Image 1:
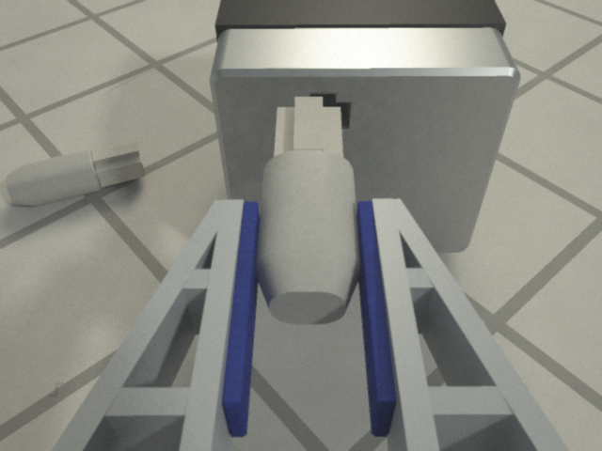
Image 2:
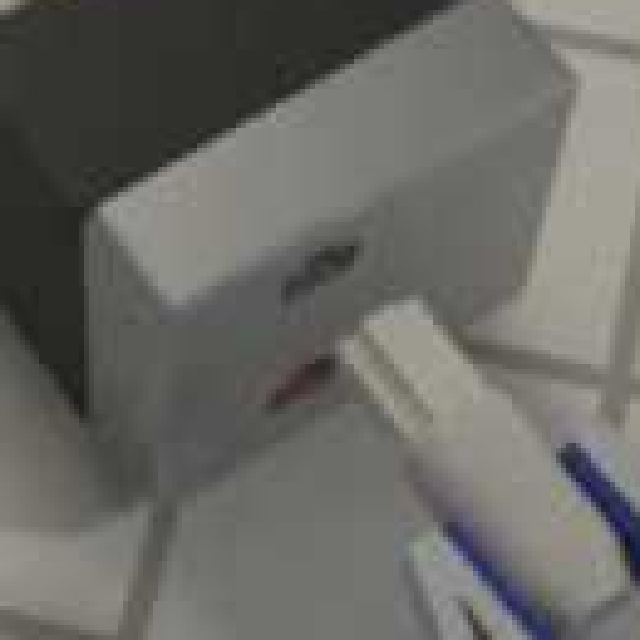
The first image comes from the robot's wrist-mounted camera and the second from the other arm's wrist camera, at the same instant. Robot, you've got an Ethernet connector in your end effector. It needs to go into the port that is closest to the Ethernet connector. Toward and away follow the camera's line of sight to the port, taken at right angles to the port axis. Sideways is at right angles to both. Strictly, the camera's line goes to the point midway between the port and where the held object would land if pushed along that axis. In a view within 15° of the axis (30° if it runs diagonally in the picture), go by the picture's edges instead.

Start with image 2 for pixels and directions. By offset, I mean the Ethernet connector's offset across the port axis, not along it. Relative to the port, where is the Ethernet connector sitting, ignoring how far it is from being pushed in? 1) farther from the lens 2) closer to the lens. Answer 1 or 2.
2
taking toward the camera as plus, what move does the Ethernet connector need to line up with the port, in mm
-9.7 mm
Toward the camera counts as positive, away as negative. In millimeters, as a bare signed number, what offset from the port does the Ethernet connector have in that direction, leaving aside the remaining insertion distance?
9.7
